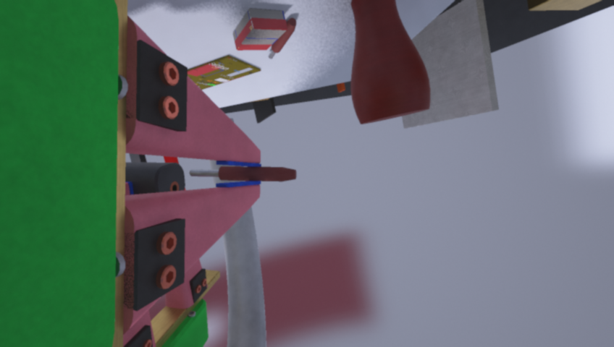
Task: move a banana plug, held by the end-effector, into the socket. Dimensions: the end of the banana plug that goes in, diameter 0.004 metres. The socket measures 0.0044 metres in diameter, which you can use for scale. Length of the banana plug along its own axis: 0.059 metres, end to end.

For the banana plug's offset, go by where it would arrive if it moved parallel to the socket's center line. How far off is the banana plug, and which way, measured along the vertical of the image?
8.8 mm toward the top

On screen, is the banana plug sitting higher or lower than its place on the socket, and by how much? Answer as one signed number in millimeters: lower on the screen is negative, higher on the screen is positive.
+8.8 mm
